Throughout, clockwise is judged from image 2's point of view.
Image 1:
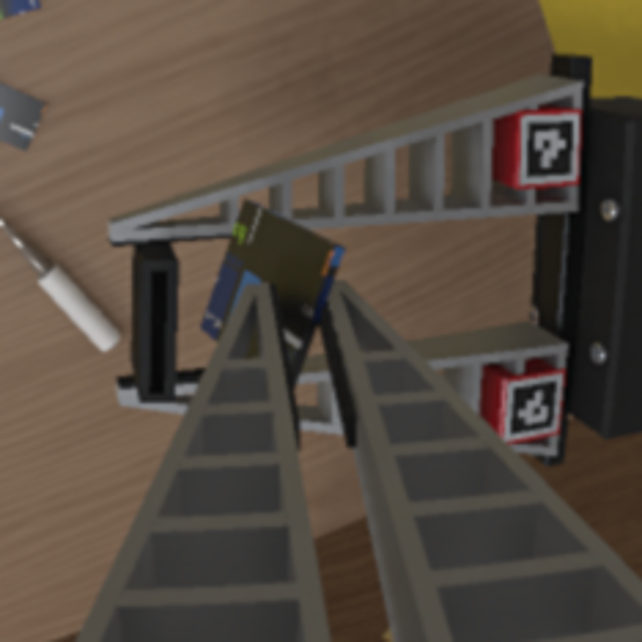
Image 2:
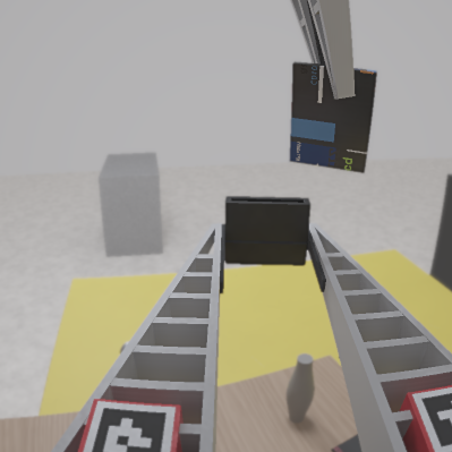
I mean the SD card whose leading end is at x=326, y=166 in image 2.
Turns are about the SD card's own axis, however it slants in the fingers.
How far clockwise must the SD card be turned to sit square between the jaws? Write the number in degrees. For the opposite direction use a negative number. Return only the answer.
-23

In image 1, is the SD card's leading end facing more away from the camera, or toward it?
Away
